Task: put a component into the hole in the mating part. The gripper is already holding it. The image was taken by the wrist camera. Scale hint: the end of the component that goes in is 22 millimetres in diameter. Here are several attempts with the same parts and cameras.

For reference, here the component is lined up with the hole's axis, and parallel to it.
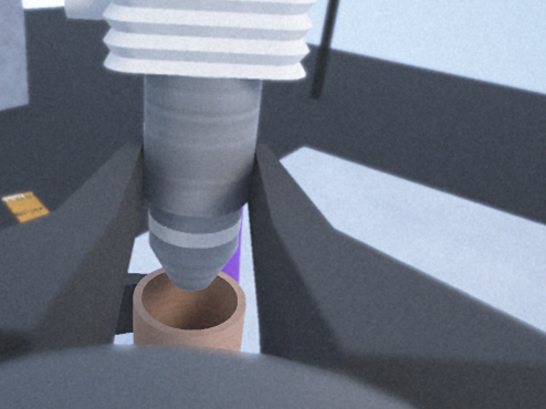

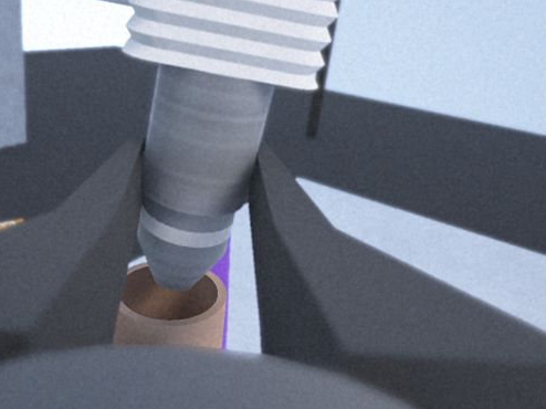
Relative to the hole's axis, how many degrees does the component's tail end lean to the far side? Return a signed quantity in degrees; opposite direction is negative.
-3

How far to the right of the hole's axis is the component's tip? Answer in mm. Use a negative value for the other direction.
1.2

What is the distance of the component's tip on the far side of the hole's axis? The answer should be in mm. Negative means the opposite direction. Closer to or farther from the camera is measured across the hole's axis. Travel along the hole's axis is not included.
1.4

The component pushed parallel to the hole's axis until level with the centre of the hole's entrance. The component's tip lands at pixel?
(173, 286)

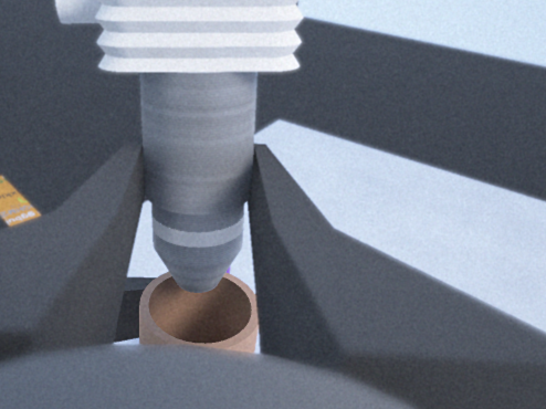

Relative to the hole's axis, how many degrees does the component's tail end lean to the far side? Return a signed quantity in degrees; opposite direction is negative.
5

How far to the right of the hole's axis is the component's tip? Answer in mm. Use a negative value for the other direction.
-1.1

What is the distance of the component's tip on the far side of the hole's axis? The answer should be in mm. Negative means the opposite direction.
7.0

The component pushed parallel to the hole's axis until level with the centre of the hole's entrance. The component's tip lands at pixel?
(197, 285)

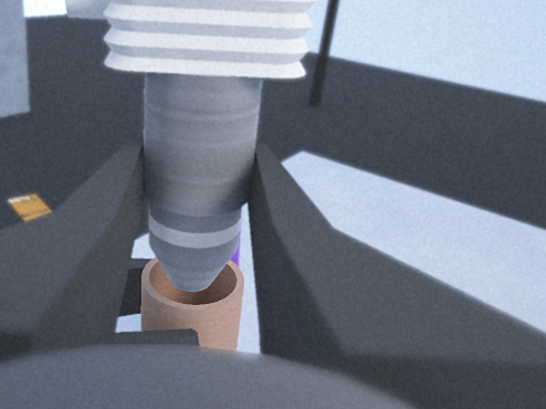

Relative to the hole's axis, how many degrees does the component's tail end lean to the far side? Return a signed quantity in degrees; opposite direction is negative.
0

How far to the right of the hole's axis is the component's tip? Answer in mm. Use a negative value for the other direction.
-0.6

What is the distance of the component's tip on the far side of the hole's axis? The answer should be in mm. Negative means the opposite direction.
-14.0

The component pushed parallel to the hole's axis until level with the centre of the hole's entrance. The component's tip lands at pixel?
(189, 308)

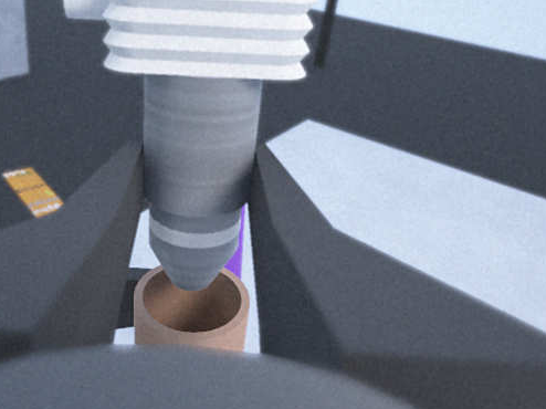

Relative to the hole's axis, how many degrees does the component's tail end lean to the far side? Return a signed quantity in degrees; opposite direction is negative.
3

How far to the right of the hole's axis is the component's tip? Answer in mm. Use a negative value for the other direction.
-0.5

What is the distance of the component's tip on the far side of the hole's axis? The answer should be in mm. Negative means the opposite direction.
3.1

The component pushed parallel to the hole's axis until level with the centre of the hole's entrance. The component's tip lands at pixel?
(190, 287)

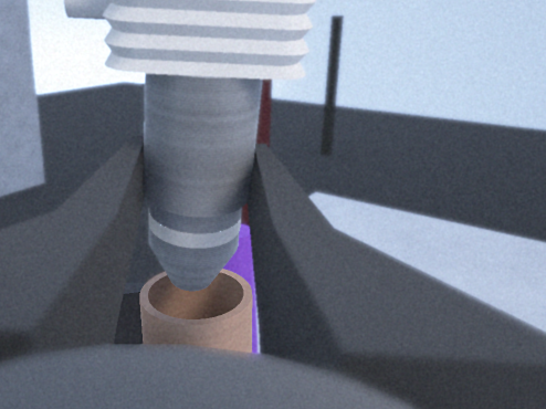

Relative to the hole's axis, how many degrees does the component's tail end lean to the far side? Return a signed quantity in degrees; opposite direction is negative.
-8

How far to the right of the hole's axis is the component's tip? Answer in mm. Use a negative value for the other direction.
-1.1

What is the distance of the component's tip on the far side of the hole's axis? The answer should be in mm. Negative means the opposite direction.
-1.8

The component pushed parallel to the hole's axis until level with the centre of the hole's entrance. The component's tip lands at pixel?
(191, 296)

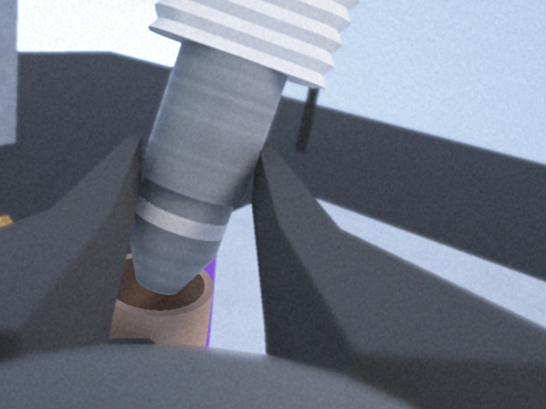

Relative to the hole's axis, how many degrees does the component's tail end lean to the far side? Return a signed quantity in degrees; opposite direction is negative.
10

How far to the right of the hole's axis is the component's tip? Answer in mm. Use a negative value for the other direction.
0.6

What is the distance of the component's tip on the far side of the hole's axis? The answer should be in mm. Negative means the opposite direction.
-5.1

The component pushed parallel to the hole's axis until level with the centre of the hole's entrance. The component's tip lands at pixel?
(156, 292)

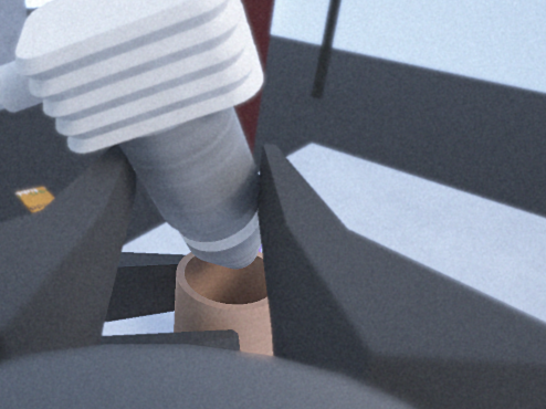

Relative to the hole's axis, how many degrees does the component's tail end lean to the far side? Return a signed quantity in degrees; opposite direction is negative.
-22

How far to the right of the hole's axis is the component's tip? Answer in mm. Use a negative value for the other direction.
1.5

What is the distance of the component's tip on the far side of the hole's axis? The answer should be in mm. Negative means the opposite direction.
2.8

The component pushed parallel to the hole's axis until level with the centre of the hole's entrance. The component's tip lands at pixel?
(236, 268)
